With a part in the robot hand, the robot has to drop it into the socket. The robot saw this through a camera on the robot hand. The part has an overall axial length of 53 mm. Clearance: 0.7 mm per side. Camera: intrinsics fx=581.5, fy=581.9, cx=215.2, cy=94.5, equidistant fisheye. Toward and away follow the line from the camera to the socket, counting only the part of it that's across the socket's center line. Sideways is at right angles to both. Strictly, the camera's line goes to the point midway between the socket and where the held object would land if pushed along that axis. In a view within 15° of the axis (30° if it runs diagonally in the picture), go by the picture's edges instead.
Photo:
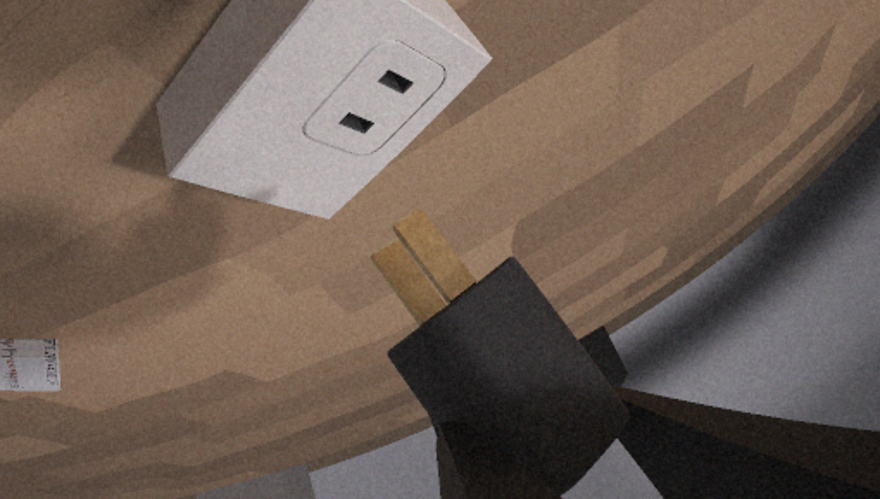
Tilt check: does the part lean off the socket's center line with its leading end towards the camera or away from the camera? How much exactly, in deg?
19 degrees towards
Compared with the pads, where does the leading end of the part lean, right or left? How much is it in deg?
30 degrees left
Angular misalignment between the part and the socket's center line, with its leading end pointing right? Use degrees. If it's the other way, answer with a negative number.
-12
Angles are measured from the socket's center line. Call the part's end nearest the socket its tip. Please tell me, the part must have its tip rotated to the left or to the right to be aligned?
To the right.
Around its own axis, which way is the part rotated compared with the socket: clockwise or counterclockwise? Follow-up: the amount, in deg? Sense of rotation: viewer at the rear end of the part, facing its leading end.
33 degrees counterclockwise
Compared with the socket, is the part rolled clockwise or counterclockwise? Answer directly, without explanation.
Counterclockwise
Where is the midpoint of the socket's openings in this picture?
[376, 103]
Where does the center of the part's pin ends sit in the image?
[393, 232]
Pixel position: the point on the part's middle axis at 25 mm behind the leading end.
[474, 342]
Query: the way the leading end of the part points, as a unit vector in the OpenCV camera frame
[-0.49, -0.70, 0.52]
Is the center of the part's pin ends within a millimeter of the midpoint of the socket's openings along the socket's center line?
No
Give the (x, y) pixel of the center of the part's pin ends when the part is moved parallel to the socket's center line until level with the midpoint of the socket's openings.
[343, 122]
